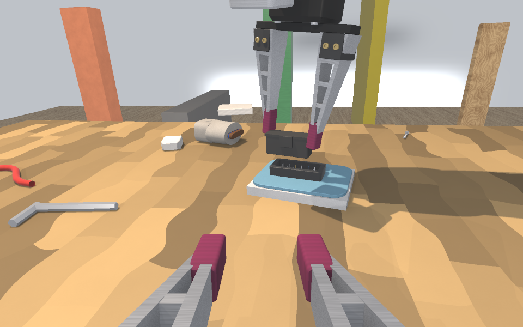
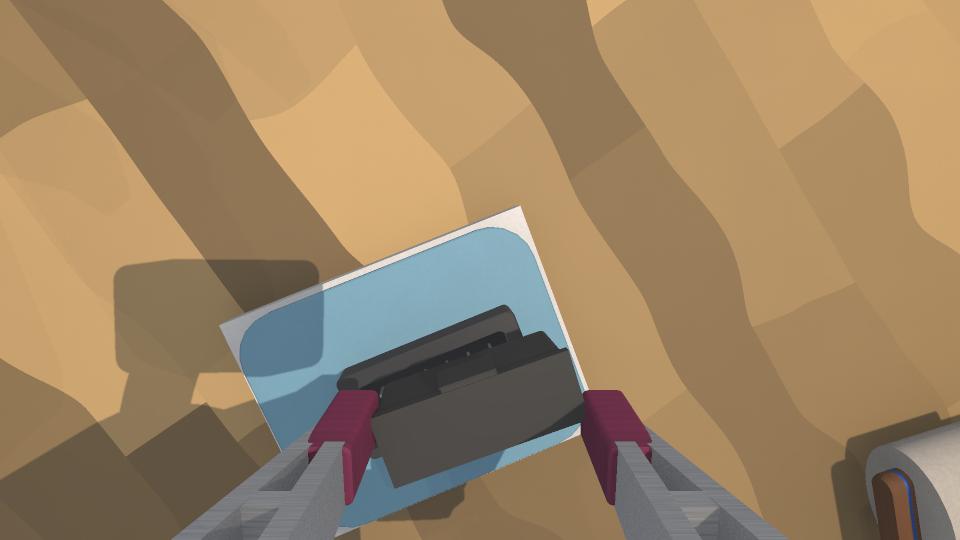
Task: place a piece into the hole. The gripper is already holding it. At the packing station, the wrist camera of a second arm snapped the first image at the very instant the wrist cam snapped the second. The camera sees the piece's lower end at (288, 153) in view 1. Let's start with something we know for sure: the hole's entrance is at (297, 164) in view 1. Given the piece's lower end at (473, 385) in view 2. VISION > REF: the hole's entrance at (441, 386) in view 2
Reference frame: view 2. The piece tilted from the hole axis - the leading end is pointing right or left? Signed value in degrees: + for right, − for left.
0
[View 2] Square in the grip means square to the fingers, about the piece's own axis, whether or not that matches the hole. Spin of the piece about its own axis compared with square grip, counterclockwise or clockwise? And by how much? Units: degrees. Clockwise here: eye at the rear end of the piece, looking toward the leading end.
Counterclockwise, 18 degrees
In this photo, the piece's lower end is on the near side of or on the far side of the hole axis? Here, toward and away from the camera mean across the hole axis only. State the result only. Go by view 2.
Near side
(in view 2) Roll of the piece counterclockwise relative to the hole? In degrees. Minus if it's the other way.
-3
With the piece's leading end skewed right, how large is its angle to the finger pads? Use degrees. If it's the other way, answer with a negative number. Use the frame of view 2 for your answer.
-5
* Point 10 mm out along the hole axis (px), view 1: (297, 154)
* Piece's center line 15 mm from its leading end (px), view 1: (288, 137)
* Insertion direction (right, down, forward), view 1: [0.03, 0.93, 0.37]
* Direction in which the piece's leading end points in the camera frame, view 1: [0.03, 0.93, 0.37]
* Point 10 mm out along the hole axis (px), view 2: (441, 401)
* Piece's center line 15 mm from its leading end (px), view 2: (479, 411)
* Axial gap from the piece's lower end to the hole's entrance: 10.4 mm
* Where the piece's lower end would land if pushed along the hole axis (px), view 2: (470, 370)
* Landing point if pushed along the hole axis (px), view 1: (288, 164)
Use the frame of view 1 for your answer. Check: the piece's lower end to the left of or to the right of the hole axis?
Left
